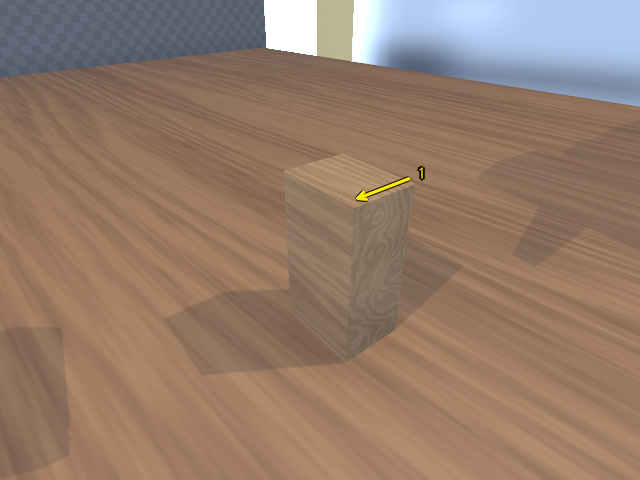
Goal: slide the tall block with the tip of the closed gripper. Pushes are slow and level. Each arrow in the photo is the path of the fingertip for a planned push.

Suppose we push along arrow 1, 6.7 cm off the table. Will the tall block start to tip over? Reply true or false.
true
